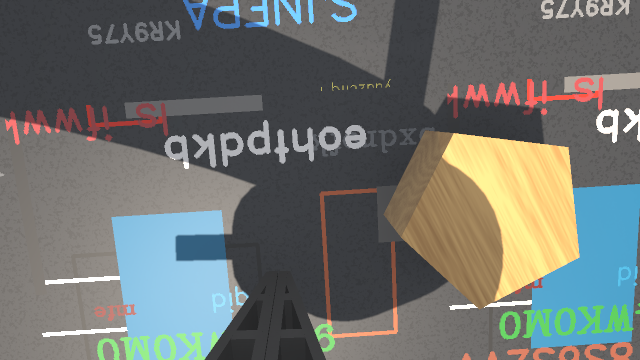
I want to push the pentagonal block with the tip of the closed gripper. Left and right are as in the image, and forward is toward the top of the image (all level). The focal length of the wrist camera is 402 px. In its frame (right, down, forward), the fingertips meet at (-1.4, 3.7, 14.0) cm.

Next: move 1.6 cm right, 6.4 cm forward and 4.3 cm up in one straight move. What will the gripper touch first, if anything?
Nothing
